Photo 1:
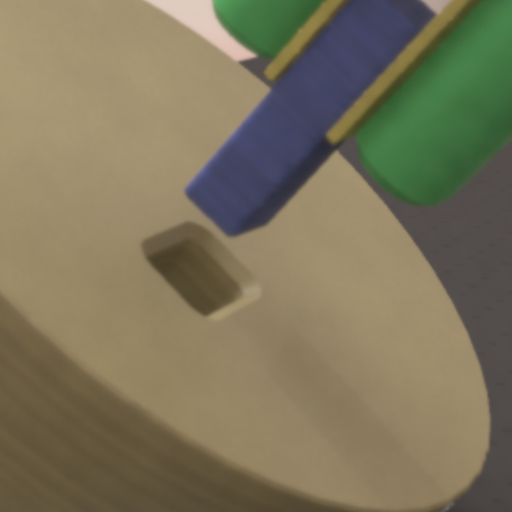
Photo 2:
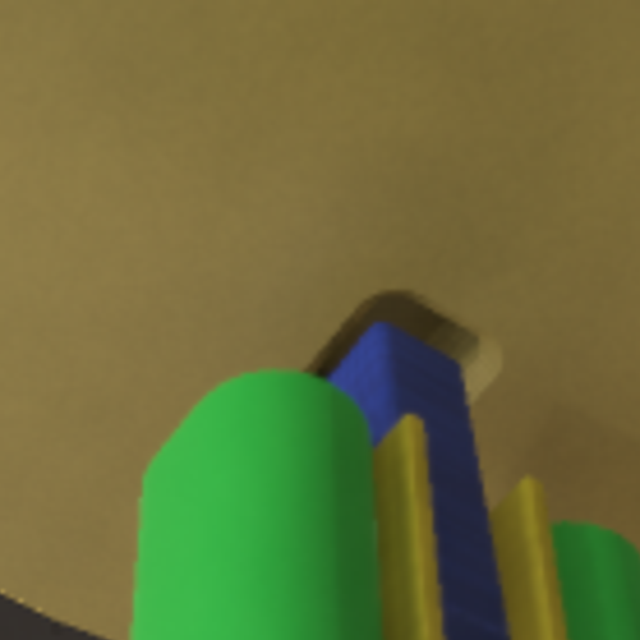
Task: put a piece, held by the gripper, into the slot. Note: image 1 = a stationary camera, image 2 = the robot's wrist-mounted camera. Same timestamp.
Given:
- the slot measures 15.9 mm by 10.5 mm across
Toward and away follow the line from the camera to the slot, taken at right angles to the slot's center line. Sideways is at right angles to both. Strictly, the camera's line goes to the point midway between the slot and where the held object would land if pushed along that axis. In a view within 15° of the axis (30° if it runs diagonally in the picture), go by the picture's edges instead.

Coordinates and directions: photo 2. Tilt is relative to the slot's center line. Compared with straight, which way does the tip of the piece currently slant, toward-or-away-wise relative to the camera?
Away from the camera
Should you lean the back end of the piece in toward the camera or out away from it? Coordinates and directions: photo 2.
away
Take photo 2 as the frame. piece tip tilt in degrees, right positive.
-1.7
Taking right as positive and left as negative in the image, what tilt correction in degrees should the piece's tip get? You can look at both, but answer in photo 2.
1.7°
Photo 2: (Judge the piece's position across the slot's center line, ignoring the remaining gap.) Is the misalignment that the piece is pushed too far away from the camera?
No
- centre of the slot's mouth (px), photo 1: [202, 269]
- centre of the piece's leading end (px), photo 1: [225, 208]
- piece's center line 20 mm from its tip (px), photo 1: [337, 84]
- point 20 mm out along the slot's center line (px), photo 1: [310, 153]
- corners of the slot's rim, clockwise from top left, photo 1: [146, 251], [200, 227], [256, 286], [204, 313]
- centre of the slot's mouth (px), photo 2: [384, 391]
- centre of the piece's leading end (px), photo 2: [370, 403]
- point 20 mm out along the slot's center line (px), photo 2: [396, 558]
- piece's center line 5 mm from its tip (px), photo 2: [375, 440]
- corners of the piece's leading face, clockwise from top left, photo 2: [377, 314], [467, 365], [364, 486], [276, 440]
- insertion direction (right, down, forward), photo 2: [0.00, -0.70, 0.72]
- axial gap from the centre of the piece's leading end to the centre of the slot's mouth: 7 mm
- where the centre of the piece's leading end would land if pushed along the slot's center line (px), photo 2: [367, 352]
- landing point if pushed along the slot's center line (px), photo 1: [191, 245]
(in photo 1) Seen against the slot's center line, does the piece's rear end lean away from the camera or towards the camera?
away
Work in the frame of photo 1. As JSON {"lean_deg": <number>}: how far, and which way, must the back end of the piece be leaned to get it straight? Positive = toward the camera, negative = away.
{"lean_deg": 4.3}
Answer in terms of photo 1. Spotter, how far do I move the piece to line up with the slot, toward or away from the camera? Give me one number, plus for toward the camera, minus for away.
+3 mm
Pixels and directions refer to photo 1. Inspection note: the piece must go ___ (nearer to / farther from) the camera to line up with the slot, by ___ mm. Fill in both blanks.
Nearer to, 3 mm
